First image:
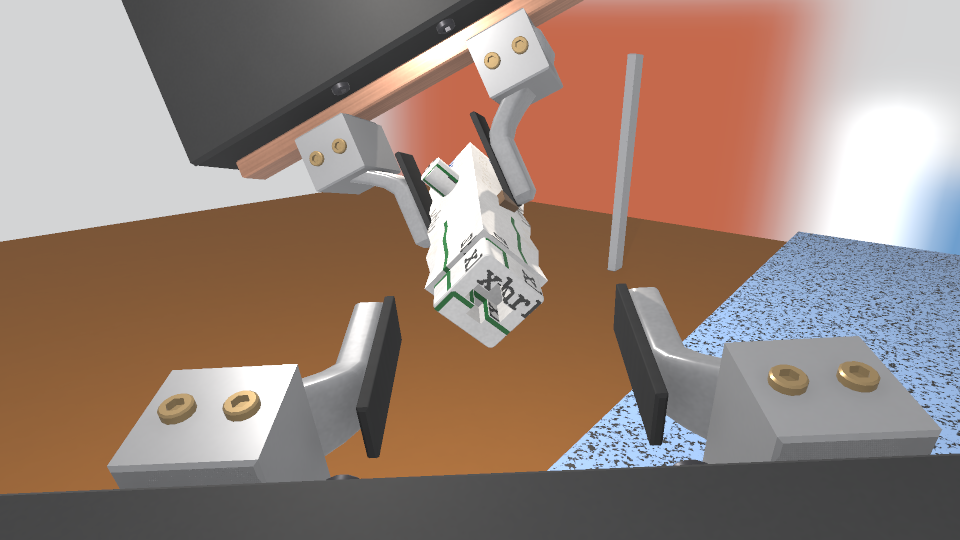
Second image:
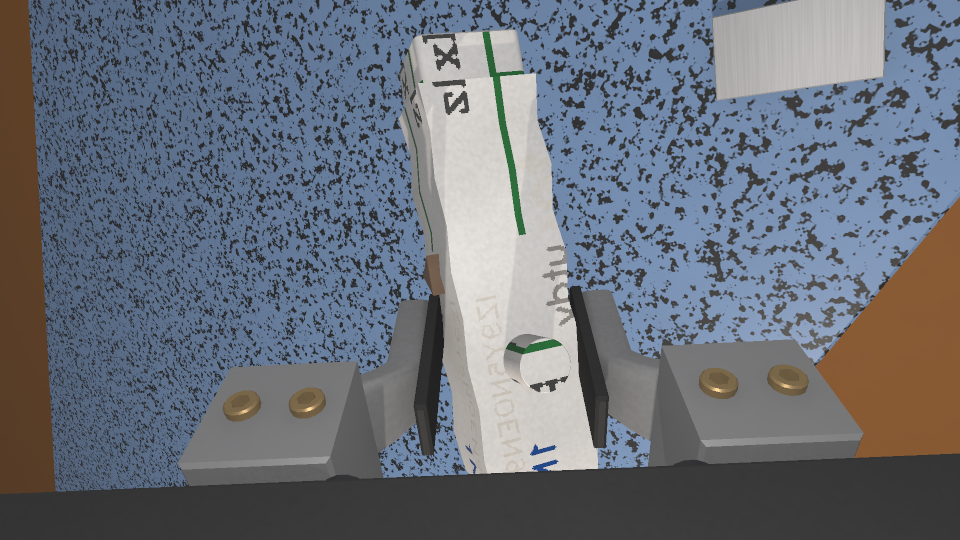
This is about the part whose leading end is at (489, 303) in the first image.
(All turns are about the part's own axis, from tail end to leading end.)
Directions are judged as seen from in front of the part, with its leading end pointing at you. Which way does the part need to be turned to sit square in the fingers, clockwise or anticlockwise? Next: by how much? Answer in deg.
19° clockwise

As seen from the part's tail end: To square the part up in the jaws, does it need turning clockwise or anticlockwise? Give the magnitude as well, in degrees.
19° anticlockwise

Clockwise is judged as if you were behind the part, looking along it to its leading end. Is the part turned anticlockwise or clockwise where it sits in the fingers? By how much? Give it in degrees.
19° clockwise
